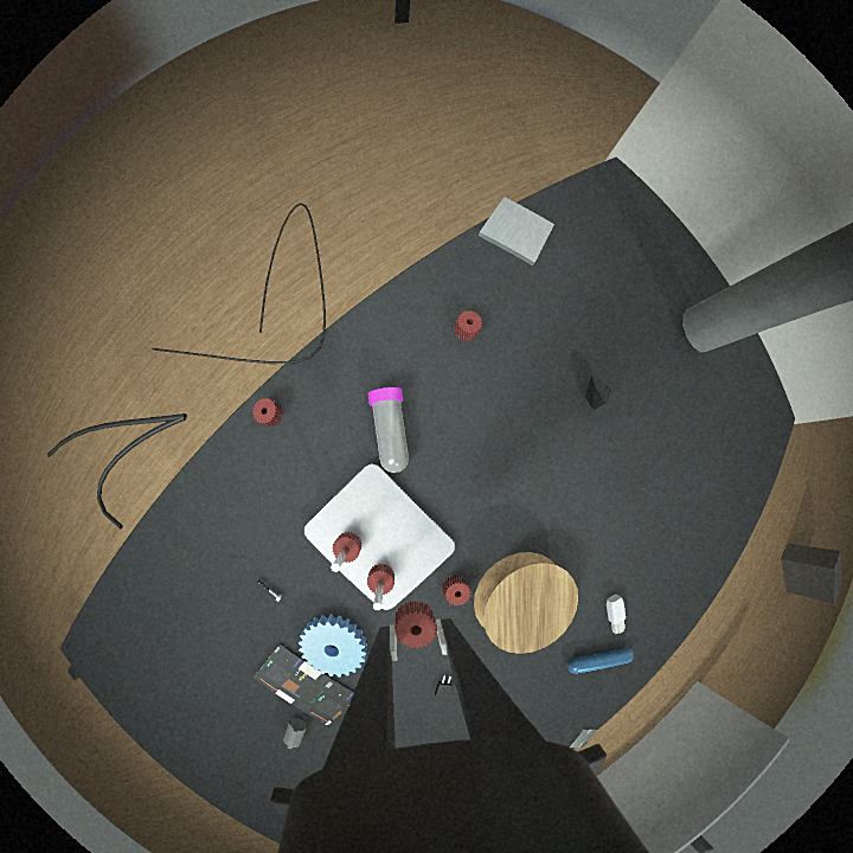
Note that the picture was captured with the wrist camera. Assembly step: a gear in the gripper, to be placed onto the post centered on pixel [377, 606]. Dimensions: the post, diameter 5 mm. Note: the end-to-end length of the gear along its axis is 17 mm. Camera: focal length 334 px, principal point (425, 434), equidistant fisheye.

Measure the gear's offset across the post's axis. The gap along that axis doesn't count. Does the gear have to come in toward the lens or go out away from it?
out
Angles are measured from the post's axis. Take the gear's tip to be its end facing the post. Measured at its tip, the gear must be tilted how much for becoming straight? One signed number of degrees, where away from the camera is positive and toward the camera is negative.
-5.2°
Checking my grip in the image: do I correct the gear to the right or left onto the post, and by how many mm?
Left, 21 mm
